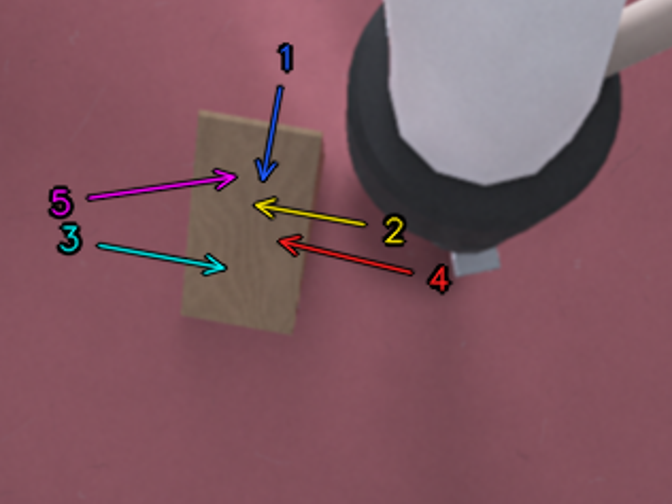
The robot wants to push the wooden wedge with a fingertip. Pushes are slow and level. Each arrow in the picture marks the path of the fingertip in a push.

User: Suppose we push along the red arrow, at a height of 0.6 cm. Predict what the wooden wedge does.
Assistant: It slides, and turns clockwise by about 5° (seen from above).

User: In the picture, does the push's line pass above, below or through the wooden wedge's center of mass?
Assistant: Below it

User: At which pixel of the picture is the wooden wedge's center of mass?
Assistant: (255, 204)

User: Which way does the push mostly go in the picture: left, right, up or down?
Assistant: left

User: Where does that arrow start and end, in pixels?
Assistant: From (410, 272) to (281, 241)
